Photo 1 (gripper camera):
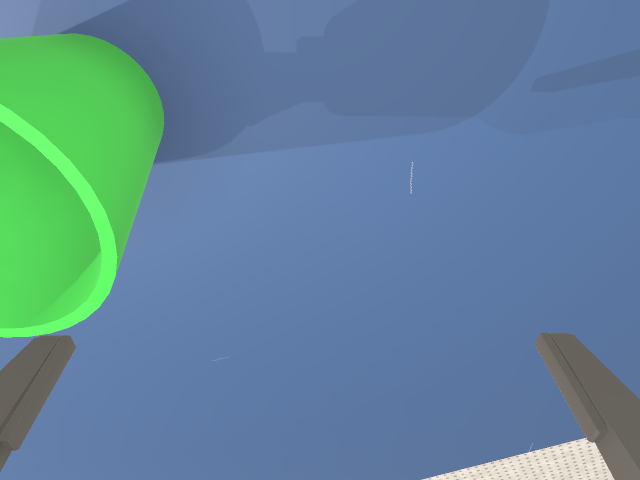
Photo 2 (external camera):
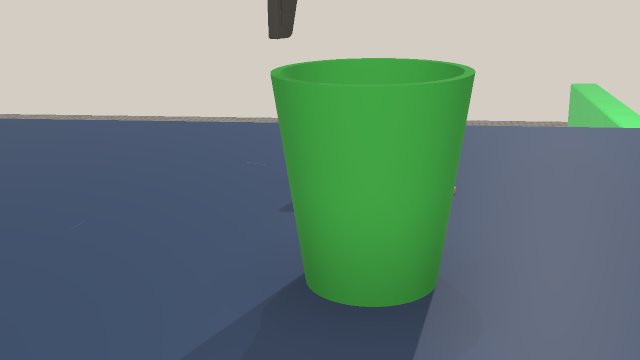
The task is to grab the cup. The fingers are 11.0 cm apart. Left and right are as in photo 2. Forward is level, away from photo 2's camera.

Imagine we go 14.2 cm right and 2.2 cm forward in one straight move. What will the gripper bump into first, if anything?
Nothing
